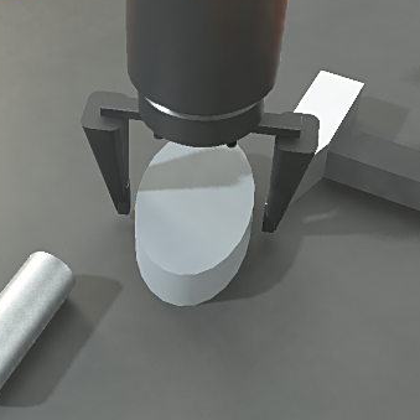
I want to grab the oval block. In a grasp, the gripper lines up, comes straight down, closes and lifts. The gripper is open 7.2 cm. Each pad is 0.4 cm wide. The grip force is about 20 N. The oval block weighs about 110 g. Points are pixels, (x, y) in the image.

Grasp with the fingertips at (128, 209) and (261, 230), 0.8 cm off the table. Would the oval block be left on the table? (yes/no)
no
